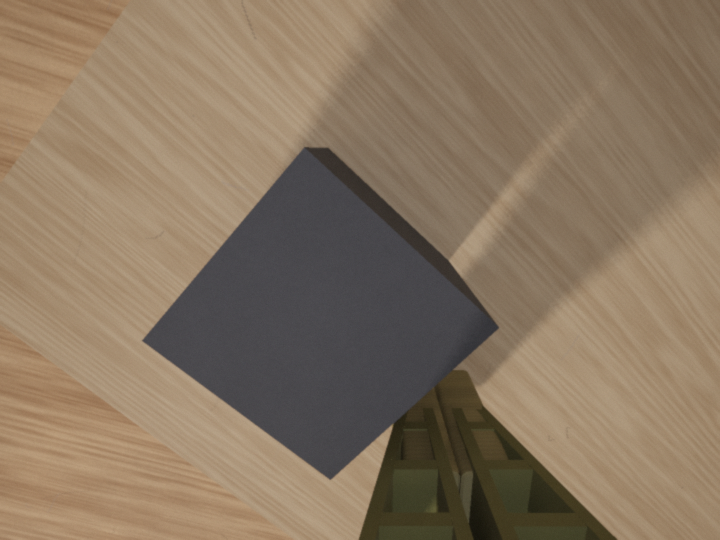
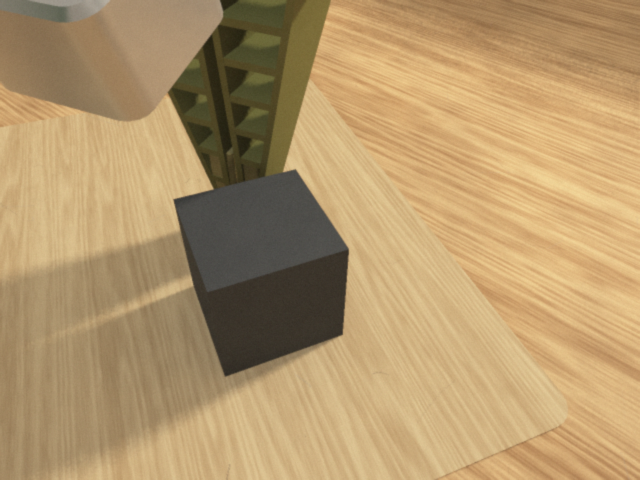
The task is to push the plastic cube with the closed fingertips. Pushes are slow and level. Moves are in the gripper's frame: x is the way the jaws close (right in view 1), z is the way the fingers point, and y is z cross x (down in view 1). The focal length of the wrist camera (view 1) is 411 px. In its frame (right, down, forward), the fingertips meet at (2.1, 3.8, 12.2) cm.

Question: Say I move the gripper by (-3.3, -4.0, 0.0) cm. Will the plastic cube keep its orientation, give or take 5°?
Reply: No
